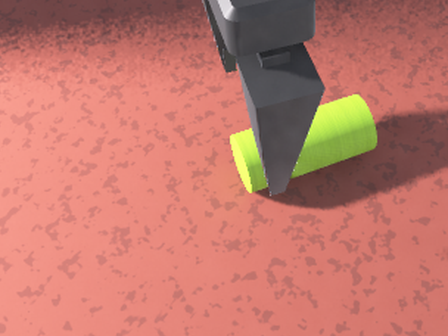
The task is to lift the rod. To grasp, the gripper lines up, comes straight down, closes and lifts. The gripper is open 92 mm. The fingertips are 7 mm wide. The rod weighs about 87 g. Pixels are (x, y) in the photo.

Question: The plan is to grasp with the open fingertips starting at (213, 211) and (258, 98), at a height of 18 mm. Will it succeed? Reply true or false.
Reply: false
